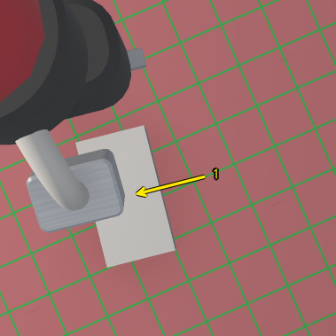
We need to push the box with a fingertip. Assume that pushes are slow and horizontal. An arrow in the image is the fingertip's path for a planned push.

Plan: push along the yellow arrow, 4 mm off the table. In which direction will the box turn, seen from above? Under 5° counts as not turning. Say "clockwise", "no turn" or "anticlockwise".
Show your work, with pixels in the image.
The push goes from (203, 176) to (137, 193).
In the image, it goes mostly left.
The center of mass is at (127, 196).
The push's line passes through the center of mass.
Pushing left, through the center of mass, slides it with almost no turn.
Answer: no turn
